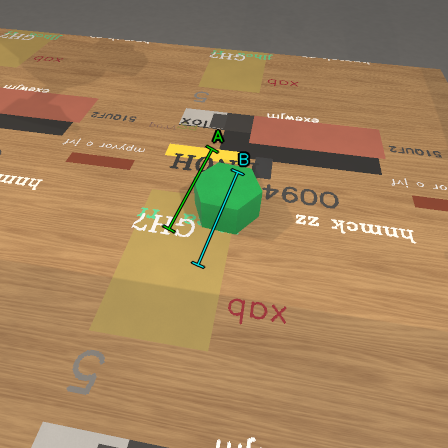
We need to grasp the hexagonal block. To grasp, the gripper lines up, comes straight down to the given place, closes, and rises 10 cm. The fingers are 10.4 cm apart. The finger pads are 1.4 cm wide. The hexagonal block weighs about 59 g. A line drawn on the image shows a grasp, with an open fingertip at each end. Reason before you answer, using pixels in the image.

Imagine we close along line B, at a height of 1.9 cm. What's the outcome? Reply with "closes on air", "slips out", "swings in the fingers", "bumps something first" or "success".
Open fingertips: (197, 264) and (237, 172)
Way in: clear.
The fingers overlap it by 1.1 cm from their tips.
Width at the pads: 4.9 cm
Once gripped, the pads press on it head-on.
Weight: about 59 g
Center of mass: (226, 197), 0.1 cm horizontally from the middle of where it's gripped
The pads can hold that.
Answer: success
